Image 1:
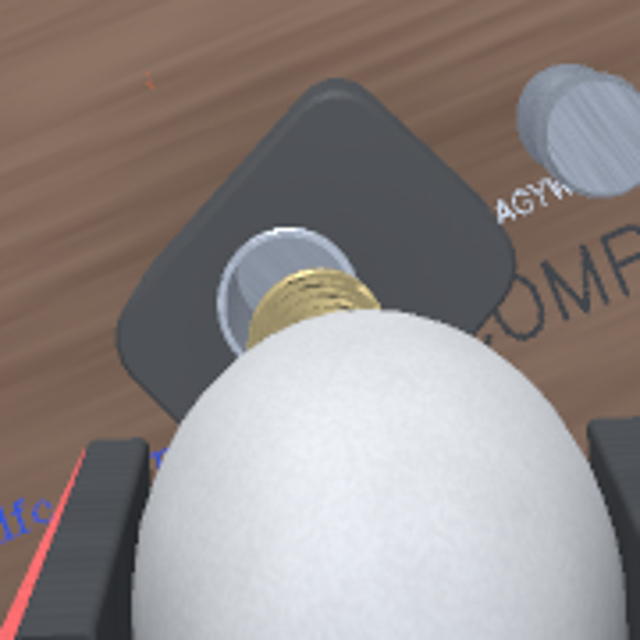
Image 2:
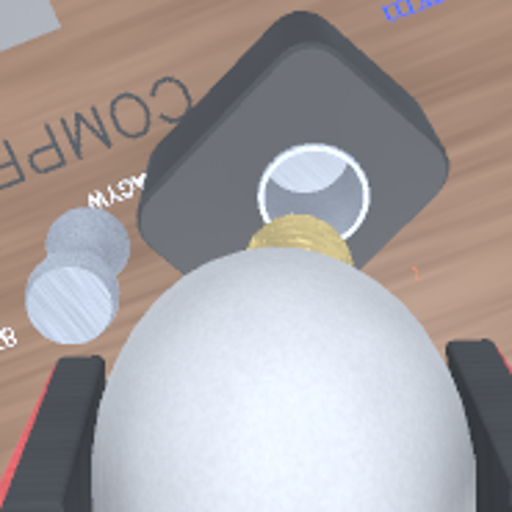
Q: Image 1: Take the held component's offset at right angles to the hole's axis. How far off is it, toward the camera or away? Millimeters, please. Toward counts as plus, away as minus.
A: +3.0 mm
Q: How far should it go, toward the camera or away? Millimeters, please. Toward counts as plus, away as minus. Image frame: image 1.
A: -3.0 mm
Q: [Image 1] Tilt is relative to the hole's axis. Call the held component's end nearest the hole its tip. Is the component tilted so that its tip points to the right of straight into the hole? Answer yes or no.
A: no
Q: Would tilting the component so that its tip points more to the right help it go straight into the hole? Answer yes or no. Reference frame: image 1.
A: yes
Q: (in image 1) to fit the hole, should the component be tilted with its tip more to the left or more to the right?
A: right
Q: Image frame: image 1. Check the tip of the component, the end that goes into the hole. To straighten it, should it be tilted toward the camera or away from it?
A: Away from it
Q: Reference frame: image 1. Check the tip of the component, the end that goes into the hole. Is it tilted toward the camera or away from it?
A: Toward the camera
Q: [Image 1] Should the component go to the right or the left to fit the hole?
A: It should go to the left.
